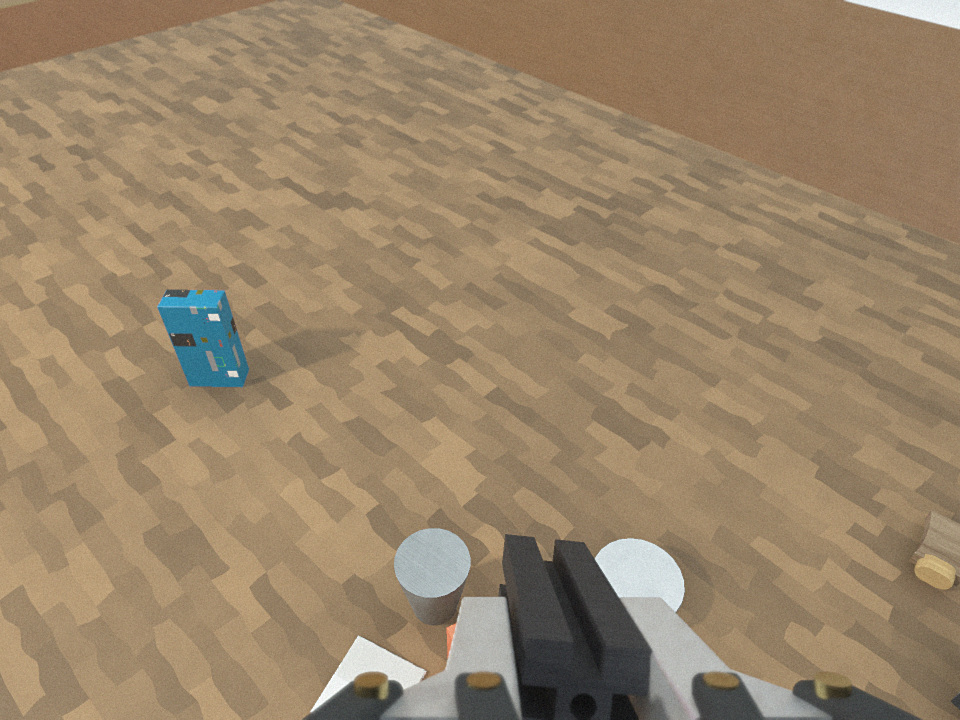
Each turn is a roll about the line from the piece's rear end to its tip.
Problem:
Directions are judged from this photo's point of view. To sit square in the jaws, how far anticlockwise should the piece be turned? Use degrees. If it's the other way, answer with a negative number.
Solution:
6.0

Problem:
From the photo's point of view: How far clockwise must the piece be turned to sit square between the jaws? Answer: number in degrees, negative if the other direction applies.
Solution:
-6.0

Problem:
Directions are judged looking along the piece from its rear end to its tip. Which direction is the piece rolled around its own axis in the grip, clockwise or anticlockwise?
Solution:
Clockwise
